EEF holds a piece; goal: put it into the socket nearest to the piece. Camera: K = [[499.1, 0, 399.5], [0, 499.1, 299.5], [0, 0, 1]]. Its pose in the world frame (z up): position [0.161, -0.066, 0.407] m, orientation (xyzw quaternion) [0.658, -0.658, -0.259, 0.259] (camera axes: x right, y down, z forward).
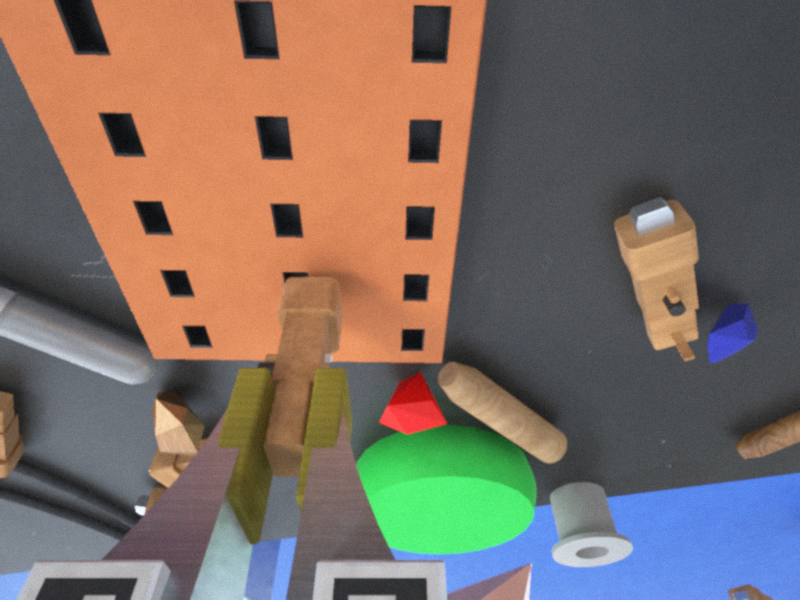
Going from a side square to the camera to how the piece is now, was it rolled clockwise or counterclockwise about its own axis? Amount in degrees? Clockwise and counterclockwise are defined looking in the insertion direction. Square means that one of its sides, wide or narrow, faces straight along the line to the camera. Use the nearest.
Counterclockwise, 13 degrees
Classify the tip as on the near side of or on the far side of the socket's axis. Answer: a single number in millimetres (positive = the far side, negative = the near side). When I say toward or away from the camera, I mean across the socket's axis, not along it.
-2
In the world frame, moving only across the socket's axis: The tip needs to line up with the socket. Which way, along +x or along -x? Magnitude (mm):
0 mm
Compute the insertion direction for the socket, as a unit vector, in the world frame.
[0.00, 0.00, -1.00]
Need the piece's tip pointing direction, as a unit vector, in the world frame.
[0.00, 0.01, -1.00]
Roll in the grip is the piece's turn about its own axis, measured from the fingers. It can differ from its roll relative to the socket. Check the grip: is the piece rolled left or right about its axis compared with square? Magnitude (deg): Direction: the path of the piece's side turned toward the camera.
0 degrees
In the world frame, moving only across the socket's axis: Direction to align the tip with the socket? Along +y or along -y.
+y
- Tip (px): (317, 286)
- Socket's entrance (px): (297, 286)
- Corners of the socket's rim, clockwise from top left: (284, 273), (306, 273), (309, 298), (288, 297)
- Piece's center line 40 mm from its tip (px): (295, 416)
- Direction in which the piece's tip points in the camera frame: [-0.01, -0.68, 0.73]
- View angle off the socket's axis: 43 degrees
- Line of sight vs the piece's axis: 42 degrees
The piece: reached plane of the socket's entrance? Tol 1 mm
Yes
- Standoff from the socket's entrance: 0 mm
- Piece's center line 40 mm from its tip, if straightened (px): (293, 415)
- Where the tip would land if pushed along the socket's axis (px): (317, 285)
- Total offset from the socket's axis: 5 mm
